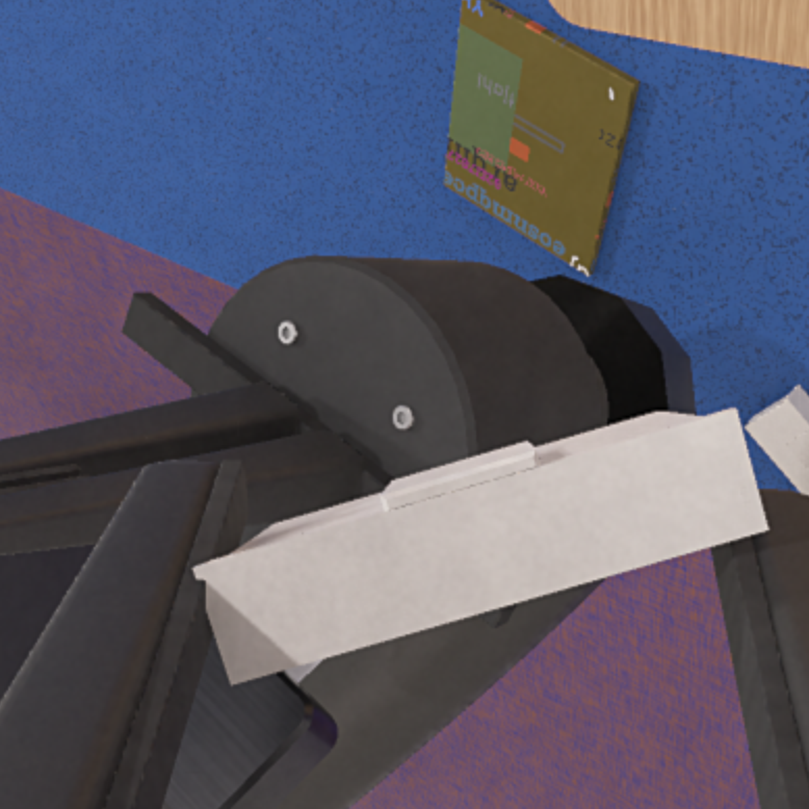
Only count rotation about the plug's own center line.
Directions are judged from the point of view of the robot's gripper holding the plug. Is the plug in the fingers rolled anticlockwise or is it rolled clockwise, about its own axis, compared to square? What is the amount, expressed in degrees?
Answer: 19 deg anticlockwise

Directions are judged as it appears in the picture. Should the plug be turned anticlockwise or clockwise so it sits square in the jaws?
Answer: clockwise

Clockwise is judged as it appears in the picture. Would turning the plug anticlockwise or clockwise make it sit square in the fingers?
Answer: clockwise

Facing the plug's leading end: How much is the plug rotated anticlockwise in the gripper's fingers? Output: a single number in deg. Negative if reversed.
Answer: -19
